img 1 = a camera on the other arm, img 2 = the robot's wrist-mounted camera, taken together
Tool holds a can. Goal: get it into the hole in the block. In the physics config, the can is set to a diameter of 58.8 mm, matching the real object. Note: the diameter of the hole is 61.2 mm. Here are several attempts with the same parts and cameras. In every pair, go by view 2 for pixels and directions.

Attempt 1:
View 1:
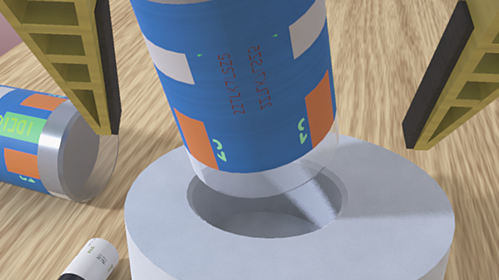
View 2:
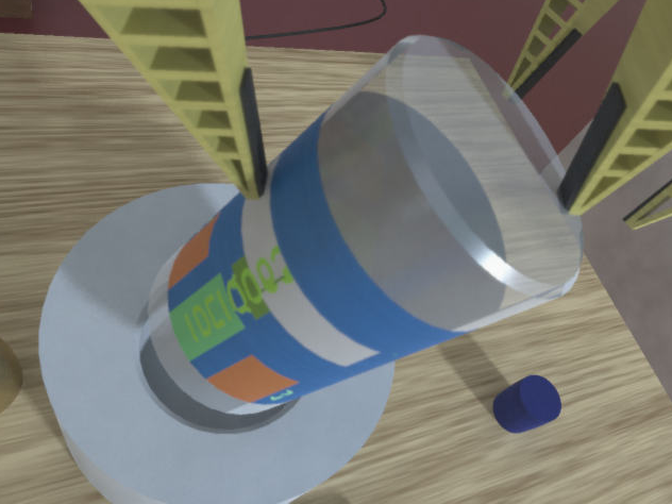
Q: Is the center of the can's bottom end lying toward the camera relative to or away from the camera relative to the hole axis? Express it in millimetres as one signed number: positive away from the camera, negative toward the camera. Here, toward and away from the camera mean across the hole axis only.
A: -2.7
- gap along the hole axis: 20.6 mm

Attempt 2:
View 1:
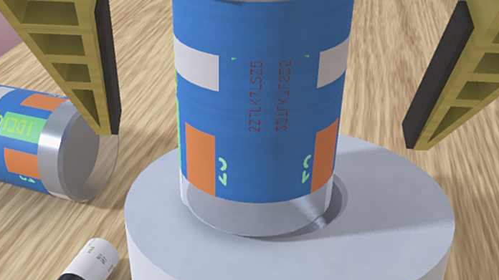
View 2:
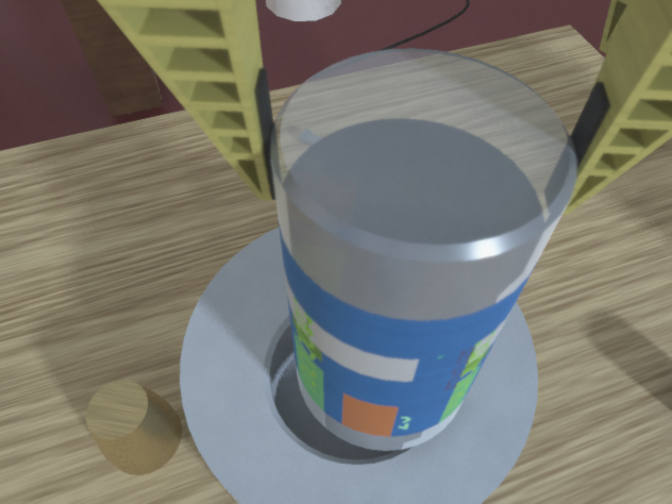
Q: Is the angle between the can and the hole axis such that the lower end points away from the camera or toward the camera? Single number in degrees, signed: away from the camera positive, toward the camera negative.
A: -2
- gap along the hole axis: 3.2 mm
